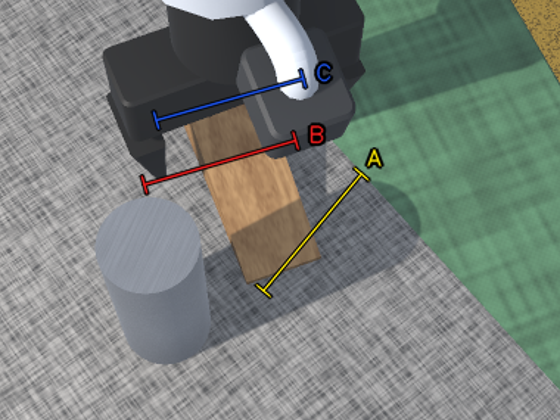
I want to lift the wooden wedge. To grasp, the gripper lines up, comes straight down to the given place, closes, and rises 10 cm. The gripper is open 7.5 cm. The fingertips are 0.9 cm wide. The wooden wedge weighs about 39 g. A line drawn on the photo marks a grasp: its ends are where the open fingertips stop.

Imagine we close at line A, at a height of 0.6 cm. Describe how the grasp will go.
It slips out of the fingers as they lift.
